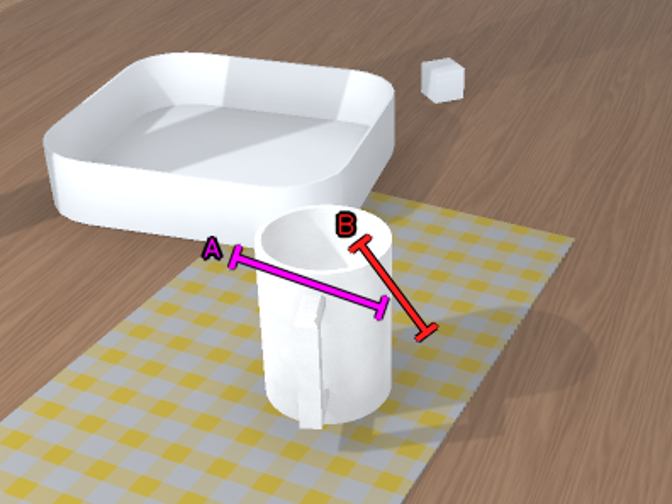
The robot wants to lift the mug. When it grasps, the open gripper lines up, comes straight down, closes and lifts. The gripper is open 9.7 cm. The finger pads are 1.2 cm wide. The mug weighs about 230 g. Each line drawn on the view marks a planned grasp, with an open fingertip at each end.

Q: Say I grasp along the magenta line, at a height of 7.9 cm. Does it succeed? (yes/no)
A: yes
